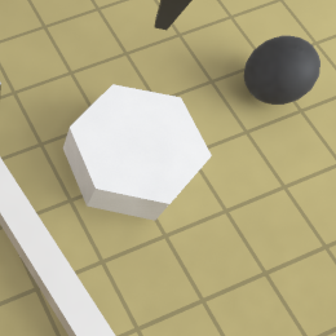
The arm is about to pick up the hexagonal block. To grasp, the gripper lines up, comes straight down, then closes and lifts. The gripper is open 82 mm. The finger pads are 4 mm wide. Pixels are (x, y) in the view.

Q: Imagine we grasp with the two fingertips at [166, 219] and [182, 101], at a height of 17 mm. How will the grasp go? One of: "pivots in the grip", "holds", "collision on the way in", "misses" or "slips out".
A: slips out
